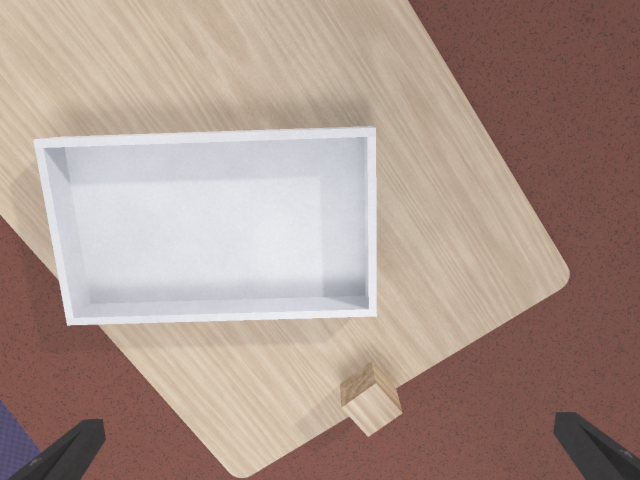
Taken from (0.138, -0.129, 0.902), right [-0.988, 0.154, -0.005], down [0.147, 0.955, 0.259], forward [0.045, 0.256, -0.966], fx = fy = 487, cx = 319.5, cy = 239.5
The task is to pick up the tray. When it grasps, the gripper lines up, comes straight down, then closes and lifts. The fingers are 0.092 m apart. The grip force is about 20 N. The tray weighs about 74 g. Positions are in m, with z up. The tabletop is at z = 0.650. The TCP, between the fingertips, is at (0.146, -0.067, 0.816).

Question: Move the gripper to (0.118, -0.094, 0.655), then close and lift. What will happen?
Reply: It's held firmly, and lifts cleanly.

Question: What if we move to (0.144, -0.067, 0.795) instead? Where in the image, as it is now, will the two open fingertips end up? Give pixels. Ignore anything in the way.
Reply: (149, 374) and (523, 368)

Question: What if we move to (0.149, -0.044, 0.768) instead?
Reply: (181, 396) and (475, 391)
